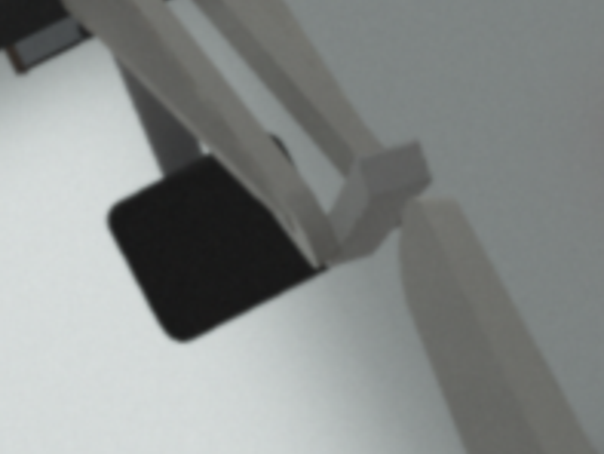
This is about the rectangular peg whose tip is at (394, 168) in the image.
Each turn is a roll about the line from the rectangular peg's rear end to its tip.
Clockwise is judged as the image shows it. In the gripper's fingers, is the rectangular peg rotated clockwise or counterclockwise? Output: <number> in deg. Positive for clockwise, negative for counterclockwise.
10
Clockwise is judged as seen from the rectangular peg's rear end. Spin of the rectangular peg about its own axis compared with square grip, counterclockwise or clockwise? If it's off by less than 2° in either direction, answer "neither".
counterclockwise
